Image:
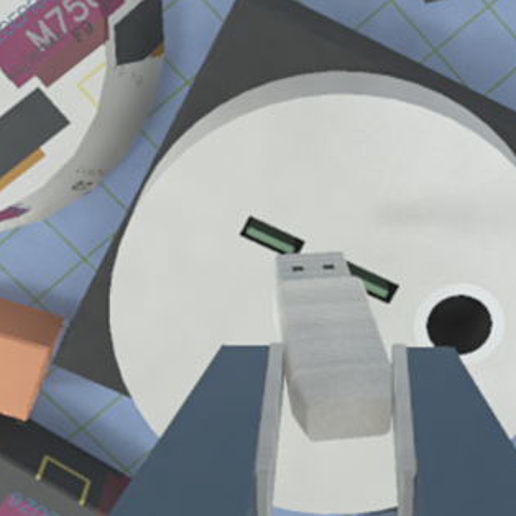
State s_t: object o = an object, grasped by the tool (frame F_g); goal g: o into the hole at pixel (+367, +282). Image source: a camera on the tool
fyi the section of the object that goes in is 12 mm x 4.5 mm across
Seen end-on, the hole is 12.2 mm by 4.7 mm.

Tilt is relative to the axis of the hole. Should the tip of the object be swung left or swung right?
It should be swung right.
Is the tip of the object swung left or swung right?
It's swung left.
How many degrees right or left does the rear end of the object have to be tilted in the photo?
8° left.
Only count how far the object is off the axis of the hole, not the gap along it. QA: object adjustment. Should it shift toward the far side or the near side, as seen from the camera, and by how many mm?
Far side, 13 mm
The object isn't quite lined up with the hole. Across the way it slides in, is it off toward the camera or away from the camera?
toward
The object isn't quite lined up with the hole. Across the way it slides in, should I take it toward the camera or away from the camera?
away
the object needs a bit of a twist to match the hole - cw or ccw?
cw
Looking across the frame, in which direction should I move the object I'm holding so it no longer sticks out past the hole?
To the right.
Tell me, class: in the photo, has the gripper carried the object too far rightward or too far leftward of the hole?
It has carried it too far leftward.
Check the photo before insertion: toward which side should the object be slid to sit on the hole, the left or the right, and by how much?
The right, 11 mm
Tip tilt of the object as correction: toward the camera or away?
As correction, the tip should be tilted 4° away from the camera.
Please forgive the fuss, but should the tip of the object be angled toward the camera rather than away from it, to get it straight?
No
